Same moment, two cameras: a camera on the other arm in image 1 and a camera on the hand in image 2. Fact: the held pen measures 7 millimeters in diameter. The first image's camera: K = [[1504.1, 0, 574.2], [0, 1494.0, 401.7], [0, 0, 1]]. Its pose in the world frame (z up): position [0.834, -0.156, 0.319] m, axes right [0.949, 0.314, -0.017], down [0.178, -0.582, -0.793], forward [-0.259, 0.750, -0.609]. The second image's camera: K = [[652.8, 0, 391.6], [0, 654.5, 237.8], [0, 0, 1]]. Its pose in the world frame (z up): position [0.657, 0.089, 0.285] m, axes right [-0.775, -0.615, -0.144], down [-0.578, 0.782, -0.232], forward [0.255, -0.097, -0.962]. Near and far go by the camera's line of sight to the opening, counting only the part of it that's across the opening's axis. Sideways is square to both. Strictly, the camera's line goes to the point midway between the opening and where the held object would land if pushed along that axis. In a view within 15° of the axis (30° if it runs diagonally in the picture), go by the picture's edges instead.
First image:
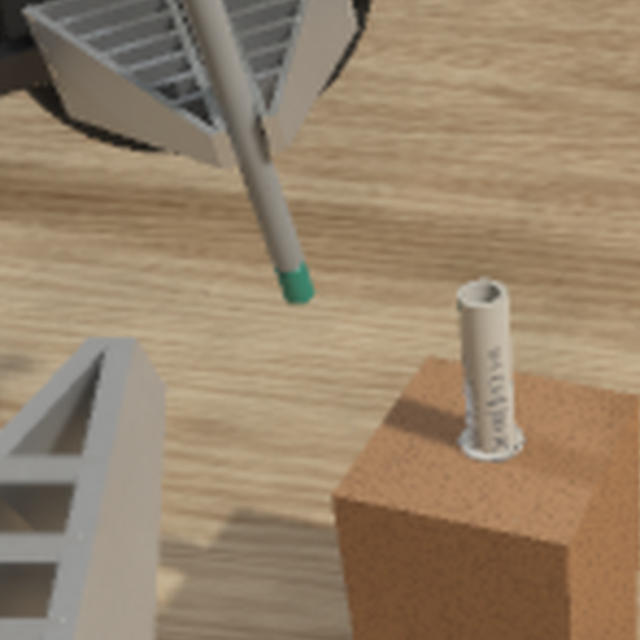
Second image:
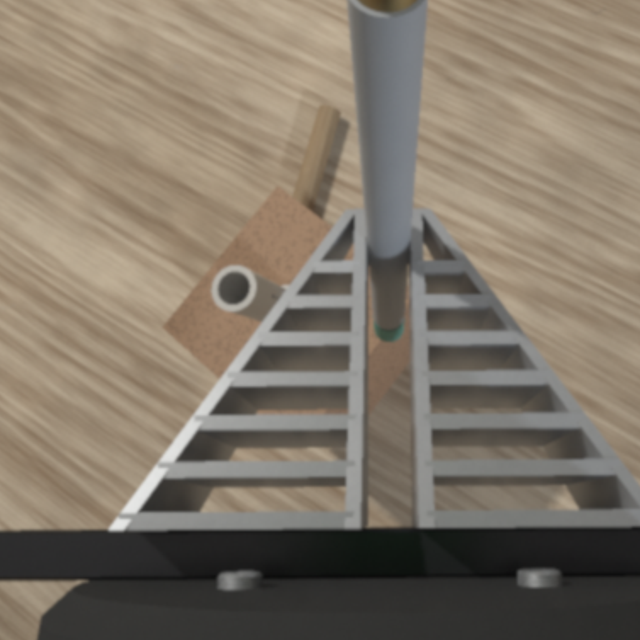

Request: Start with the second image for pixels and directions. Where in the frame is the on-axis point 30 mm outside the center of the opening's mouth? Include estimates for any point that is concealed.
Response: (178, 264)

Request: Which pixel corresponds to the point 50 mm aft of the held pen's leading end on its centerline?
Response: (388, 245)

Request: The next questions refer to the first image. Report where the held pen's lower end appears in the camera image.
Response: (300, 297)

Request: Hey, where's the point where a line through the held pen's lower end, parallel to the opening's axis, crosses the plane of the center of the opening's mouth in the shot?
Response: (301, 304)

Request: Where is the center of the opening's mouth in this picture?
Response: (482, 293)

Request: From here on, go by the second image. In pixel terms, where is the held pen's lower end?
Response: (389, 328)

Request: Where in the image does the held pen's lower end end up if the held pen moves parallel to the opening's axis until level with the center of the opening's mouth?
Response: (390, 329)

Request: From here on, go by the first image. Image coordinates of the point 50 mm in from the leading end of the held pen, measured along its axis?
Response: (242, 123)

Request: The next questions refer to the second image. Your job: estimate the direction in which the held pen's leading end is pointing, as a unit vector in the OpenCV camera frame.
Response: [0.00, 0.40, 0.92]

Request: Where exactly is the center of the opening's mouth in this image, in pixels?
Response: (233, 288)

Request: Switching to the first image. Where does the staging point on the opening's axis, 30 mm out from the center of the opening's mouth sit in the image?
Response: (474, 176)

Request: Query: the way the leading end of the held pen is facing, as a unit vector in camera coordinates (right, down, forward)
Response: [0.09, 0.64, 0.76]

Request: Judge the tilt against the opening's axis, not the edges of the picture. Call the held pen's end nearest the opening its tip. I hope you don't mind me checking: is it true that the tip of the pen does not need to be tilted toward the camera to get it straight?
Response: No

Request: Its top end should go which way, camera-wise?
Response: Away from the camera.

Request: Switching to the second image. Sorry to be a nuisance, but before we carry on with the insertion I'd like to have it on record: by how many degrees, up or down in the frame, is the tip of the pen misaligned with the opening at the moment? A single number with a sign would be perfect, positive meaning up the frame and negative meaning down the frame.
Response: -13°

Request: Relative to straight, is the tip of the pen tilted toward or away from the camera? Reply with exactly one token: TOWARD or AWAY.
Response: AWAY

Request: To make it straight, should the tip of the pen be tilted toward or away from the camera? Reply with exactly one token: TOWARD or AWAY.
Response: TOWARD
